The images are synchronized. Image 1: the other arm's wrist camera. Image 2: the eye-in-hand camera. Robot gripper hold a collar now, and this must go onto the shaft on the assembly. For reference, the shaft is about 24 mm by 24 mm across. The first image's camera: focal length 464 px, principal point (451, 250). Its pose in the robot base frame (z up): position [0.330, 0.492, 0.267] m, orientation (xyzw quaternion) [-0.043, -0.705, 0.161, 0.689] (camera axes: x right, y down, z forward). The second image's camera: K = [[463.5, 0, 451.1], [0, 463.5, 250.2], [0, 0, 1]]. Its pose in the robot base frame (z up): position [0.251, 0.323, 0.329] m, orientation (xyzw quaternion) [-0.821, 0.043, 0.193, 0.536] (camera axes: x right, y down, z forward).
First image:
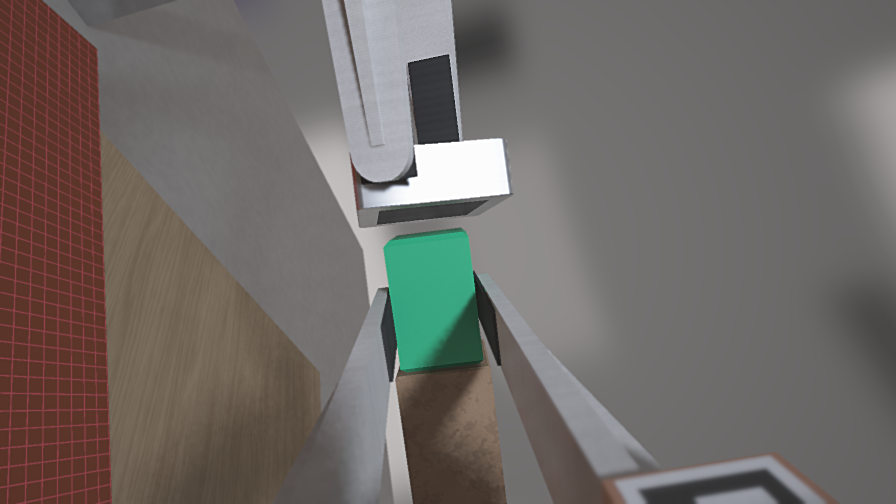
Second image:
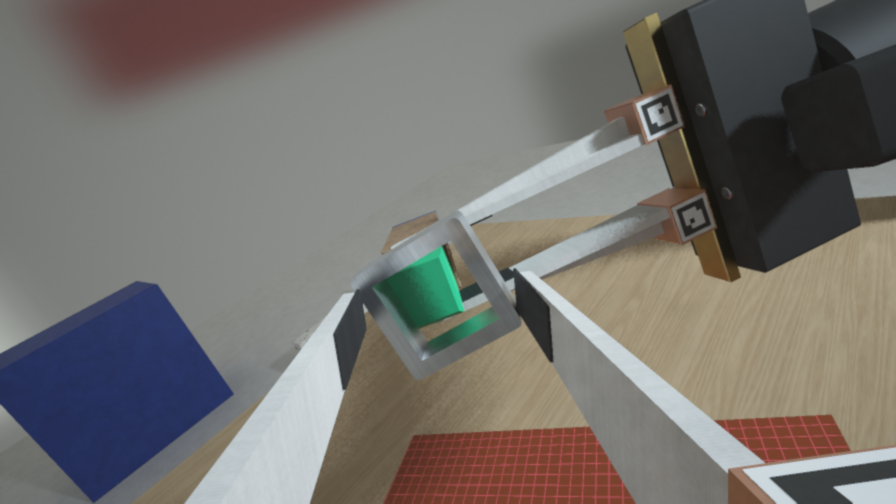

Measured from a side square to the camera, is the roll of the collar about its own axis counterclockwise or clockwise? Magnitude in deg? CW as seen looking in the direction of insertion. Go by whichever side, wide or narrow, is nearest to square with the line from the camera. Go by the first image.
counterclockwise, 8°
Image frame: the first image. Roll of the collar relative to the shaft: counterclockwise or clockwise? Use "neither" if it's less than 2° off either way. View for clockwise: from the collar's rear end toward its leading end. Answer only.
counterclockwise
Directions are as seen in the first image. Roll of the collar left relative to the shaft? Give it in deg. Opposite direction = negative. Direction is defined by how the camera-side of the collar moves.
-11
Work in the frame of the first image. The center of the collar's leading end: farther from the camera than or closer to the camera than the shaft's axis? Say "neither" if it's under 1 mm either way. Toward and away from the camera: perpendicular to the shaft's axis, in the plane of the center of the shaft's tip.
closer
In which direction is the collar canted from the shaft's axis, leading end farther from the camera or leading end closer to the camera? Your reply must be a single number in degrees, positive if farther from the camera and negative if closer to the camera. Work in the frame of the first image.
-9
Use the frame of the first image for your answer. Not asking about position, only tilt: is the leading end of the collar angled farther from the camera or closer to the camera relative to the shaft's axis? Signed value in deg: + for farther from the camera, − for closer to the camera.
-9
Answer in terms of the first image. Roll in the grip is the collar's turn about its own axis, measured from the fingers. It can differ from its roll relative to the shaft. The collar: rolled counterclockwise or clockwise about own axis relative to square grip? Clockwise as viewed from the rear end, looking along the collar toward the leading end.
counterclockwise
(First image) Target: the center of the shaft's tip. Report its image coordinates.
(427, 233)
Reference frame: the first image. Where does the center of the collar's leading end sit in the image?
(428, 213)
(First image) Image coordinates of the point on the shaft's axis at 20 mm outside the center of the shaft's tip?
(418, 167)
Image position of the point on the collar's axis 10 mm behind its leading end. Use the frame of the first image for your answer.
(423, 178)
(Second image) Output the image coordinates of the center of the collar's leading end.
(440, 288)
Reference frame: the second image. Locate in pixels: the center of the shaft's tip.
(421, 294)
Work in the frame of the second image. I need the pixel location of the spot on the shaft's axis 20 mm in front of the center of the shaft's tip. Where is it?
(421, 312)
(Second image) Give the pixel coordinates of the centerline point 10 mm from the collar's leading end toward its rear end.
(437, 298)
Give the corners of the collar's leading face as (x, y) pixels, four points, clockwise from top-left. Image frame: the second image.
(360, 268), (459, 208), (521, 308), (422, 361)
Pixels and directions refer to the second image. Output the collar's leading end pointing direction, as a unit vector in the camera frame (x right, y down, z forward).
[0.08, -0.24, 0.97]
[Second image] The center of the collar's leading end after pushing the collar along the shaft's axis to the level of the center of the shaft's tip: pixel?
(439, 283)
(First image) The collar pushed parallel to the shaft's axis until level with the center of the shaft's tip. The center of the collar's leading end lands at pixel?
(431, 234)
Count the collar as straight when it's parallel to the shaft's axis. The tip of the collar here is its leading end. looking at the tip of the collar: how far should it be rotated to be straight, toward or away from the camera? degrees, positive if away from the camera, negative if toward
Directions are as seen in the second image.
+3°
